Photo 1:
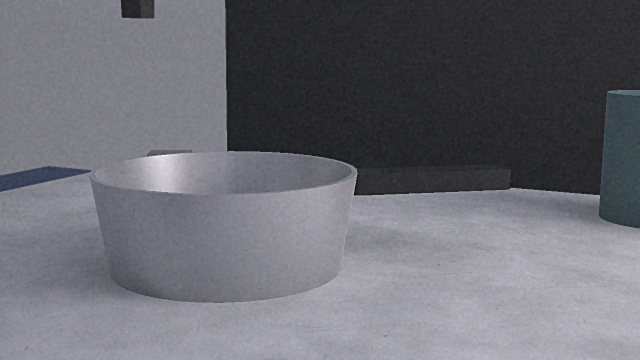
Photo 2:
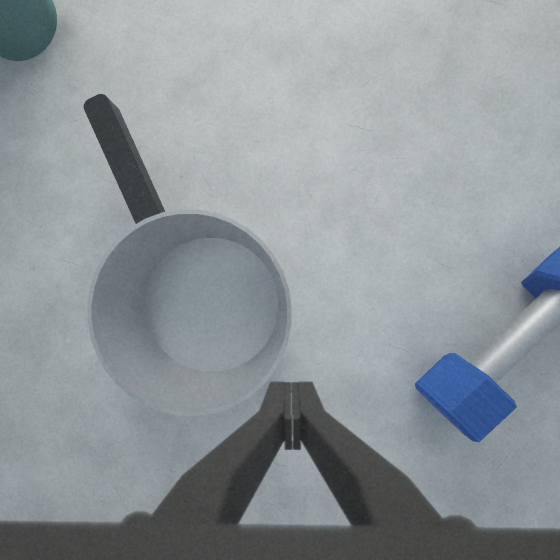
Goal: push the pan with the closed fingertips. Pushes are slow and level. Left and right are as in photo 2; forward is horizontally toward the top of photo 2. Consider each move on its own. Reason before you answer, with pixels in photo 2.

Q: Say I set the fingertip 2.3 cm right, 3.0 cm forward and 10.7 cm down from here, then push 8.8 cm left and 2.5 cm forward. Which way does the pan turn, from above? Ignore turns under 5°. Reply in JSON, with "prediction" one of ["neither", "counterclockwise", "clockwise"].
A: Center of mass: (202, 301)
Path: (316, 299) to (213, 270)
Looking along the push, its line passes 3.3 cm right of the center of mass.
Pushing on the right turns it counterclockwise.
Answer: {"prediction": "counterclockwise"}

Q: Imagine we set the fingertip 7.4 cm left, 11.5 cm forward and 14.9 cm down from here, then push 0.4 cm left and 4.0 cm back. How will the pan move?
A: Center of mass: (202, 301)
Path: (217, 213) to (213, 252)
Looking along the push, its line passes 0.1 cm left of the center of mass.
That leaves almost no lever to turn it.
Answer: It slides along with almost no turn.

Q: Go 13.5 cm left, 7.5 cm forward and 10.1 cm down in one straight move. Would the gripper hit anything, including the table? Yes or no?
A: Path of the gripper's tip: (291, 394) to (129, 246)
Height above the table: 15.5 cm to 5.3 cm
After 17.6 cm, a finger hits the pan at (123, 244).
Answer: Yes
